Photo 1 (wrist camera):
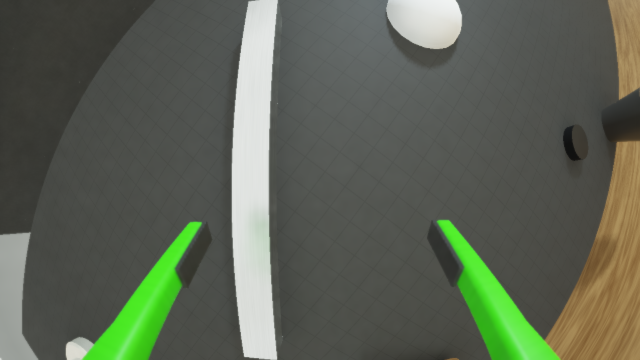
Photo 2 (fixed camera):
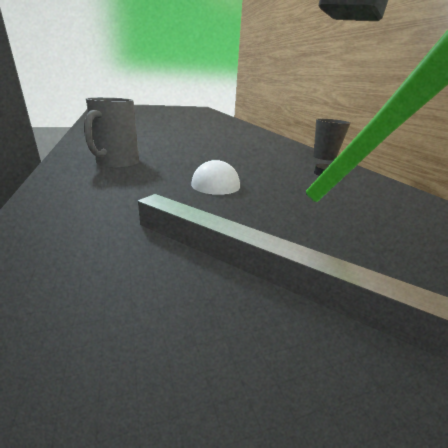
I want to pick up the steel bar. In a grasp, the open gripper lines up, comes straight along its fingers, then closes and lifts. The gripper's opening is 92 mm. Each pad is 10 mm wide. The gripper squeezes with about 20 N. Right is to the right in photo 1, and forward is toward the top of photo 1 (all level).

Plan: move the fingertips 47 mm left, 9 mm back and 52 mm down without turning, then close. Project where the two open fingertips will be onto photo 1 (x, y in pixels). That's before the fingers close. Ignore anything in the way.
(181, 231) and (317, 235)

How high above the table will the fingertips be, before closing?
24 mm

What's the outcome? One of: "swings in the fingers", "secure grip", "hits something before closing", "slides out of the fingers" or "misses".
swings in the fingers

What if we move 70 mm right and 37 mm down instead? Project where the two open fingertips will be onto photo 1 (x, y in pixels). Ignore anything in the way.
(363, 223) and (498, 215)

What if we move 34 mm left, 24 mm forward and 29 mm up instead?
(105, 168) and (359, 161)

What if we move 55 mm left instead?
(119, 222) and (295, 231)

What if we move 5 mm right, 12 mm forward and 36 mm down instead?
(244, 201) and (410, 199)

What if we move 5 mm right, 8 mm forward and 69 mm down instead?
(259, 207) and (394, 205)

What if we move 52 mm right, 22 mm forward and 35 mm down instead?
(331, 184) and (479, 182)

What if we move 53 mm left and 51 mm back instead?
(133, 315) and (304, 343)
